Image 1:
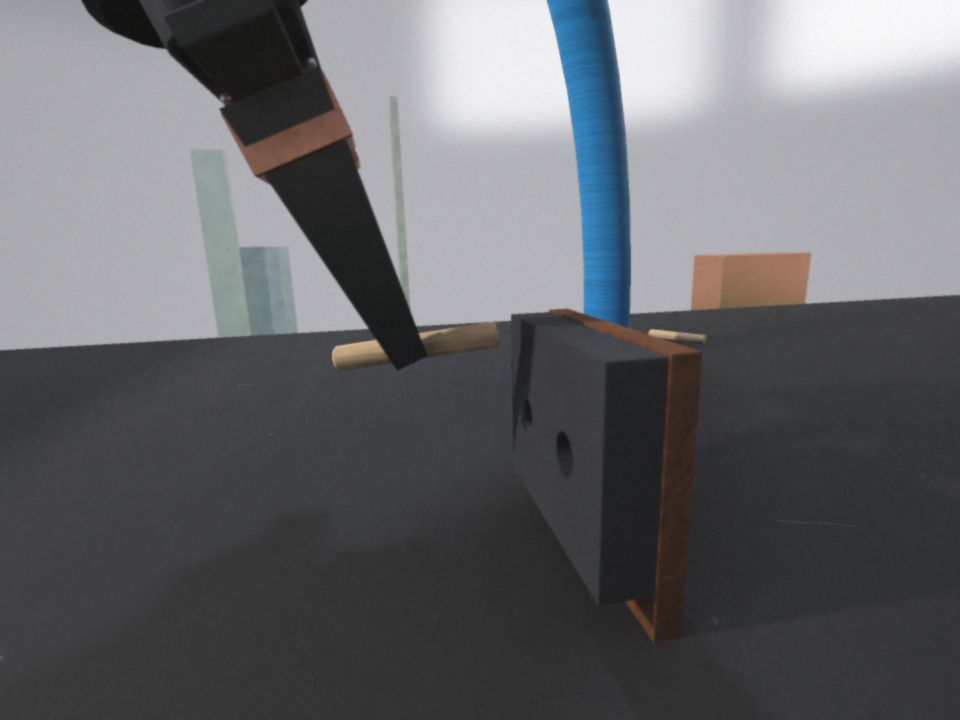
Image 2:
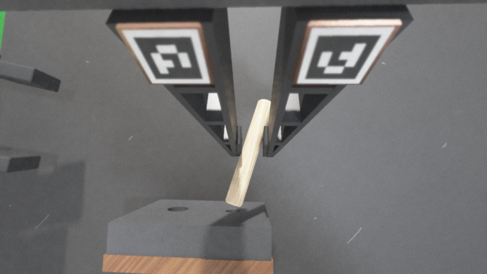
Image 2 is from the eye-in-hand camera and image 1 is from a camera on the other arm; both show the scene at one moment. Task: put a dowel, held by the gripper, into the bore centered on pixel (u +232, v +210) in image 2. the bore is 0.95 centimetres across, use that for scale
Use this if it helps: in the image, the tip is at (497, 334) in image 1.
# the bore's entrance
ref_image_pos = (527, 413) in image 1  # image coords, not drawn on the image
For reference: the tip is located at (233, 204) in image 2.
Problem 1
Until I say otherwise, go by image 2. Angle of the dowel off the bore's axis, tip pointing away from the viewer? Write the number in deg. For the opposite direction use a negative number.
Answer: -7

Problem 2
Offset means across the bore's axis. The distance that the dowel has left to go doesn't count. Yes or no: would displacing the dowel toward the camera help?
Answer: No

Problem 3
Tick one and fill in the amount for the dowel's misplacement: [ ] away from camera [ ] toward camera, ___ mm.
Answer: Toward camera, 29.0 mm

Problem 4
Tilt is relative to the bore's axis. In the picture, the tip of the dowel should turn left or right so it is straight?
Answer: right

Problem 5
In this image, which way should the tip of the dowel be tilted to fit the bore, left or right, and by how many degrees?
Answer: Right, 17 degrees

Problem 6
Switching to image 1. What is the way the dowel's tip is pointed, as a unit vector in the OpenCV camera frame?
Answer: [0.98, -0.14, -0.13]

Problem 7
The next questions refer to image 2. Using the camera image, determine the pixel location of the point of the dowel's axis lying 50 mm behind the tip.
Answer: (261, 116)

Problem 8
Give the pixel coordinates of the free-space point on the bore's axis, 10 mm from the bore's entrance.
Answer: (233, 194)

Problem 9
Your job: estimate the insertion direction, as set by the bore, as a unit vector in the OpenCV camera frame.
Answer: [-0.02, 1.00, -0.09]

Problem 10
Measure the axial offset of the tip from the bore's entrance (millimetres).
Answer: 9.9 mm

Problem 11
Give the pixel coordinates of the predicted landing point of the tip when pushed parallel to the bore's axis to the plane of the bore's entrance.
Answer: (232, 224)

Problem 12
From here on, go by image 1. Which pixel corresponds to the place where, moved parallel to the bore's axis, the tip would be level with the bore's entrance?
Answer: (525, 332)
